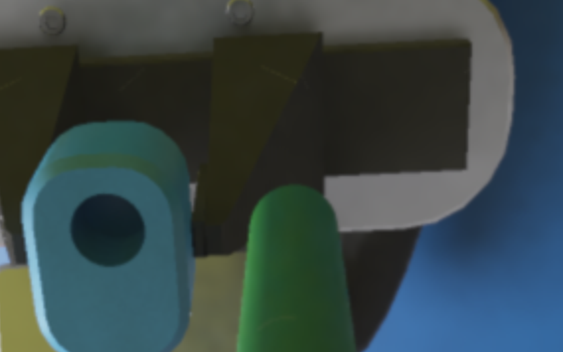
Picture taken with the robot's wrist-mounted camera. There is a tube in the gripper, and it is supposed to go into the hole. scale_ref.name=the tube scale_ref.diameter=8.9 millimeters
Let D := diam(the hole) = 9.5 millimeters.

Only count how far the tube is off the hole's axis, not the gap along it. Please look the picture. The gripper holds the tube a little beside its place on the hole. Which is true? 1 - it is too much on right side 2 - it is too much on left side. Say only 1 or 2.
1
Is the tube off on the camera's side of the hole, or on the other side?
the camera's side
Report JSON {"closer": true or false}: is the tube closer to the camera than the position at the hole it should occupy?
{"closer": true}
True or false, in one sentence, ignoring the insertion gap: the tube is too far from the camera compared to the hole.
False, it is not too far from the camera.
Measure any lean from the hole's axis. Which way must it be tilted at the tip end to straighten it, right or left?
left
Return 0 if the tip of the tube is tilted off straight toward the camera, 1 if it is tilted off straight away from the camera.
1
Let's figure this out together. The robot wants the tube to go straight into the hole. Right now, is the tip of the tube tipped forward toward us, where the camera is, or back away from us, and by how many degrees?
Back away from us, 3 degrees.
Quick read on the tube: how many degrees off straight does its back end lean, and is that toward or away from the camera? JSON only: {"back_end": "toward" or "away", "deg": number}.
{"back_end": "toward", "deg": 3}
